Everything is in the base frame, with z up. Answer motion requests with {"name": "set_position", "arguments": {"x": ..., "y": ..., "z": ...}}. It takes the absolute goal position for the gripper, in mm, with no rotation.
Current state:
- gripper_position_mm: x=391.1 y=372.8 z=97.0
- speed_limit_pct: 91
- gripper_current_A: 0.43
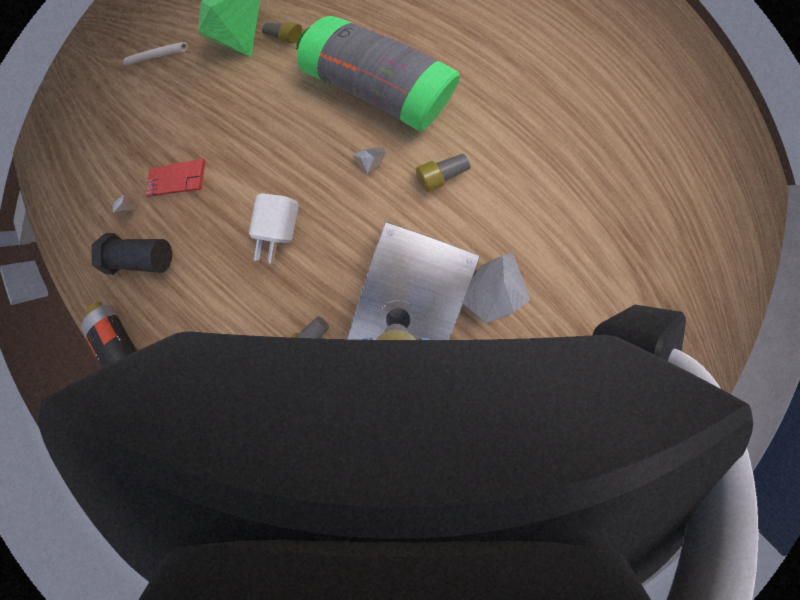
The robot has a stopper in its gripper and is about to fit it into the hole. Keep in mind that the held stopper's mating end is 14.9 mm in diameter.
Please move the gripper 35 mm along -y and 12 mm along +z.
{"name": "set_position", "arguments": {"x": 391.1, "y": 337.8, "z": 109.0}}

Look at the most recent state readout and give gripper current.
0.43 A
